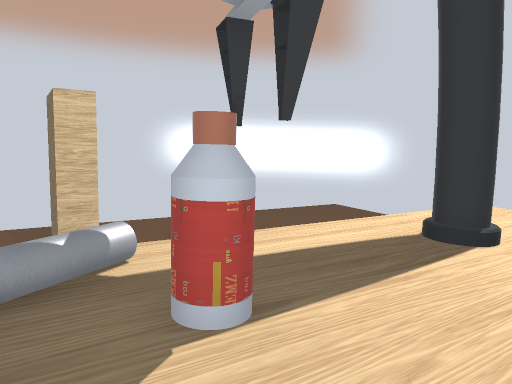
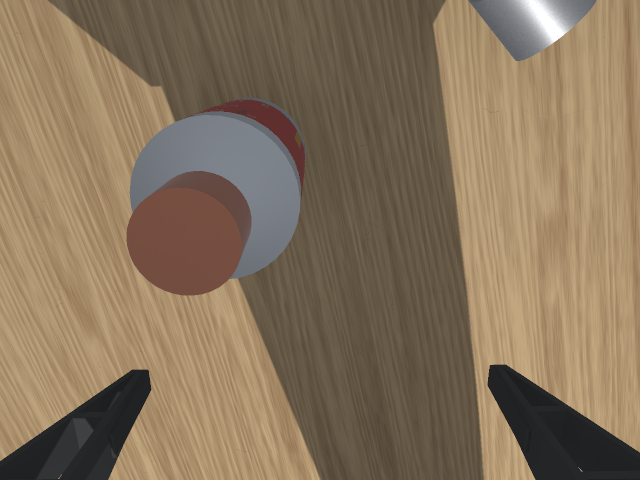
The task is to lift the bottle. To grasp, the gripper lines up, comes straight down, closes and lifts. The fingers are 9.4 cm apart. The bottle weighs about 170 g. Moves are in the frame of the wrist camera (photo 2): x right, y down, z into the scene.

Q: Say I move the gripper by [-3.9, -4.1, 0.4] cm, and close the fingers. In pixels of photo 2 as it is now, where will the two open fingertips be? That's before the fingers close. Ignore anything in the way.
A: [19, 232] and [348, 228]

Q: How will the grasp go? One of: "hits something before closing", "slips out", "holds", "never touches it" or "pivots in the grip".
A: holds
